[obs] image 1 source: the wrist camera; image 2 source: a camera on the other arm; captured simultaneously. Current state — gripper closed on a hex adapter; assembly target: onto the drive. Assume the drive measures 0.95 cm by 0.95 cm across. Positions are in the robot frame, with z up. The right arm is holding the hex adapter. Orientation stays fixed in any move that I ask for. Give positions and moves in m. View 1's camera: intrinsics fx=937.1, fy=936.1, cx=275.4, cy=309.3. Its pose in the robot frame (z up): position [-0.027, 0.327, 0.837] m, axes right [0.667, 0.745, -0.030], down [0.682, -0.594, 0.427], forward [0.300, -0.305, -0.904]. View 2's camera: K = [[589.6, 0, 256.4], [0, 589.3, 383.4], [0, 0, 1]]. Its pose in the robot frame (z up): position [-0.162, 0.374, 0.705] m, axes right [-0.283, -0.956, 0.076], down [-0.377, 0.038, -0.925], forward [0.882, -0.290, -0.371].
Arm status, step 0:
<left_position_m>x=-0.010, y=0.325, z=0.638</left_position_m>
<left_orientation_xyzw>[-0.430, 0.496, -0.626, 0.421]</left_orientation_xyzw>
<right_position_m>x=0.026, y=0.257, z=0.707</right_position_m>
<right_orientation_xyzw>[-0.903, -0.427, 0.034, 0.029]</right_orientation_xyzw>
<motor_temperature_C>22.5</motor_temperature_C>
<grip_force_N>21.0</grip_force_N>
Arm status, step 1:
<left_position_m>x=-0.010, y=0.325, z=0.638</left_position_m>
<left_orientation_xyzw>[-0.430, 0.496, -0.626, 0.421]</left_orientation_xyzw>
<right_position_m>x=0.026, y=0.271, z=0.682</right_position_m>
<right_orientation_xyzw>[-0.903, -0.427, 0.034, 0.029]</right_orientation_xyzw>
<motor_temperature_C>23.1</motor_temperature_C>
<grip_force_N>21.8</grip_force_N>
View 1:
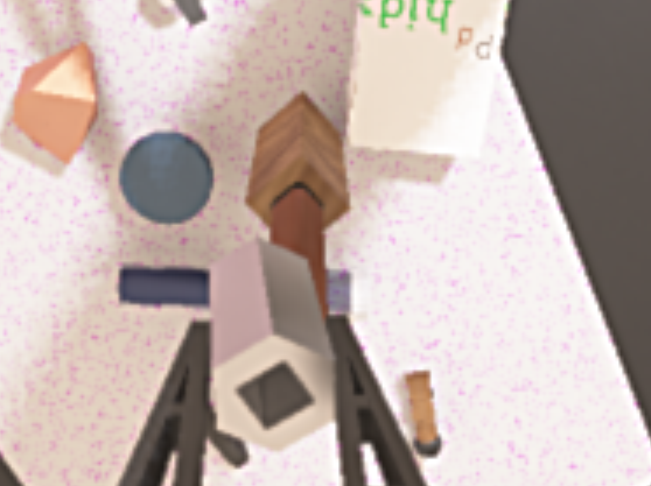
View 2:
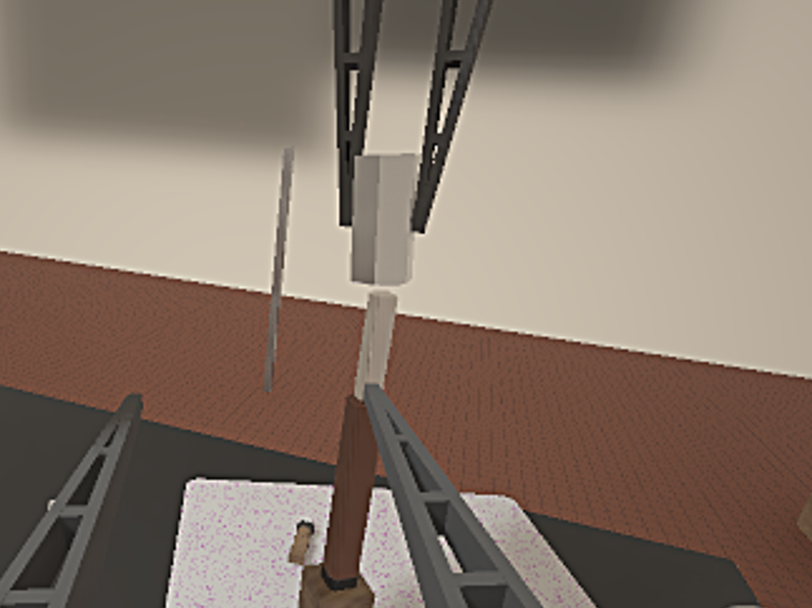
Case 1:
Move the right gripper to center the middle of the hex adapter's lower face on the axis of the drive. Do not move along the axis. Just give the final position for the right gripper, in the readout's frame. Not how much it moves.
x=0.060, y=0.250, z=0.682

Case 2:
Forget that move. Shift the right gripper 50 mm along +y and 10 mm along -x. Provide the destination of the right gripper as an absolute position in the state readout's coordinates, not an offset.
x=0.016, y=0.321, z=0.682
